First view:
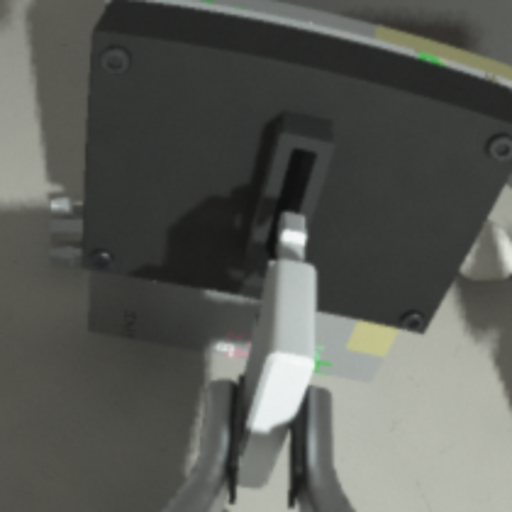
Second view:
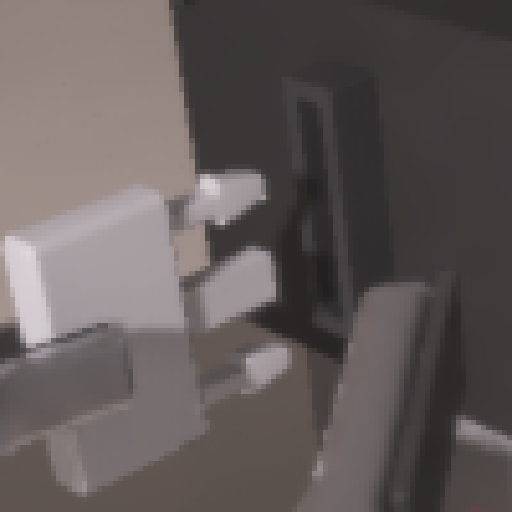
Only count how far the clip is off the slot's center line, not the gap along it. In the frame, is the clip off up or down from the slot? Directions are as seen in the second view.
down
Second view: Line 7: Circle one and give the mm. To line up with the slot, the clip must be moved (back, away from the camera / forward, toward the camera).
Forward, toward the camera, 2.8 mm
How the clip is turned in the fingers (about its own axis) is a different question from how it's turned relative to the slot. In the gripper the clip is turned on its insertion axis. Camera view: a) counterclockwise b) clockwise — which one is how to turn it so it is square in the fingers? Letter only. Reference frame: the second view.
a
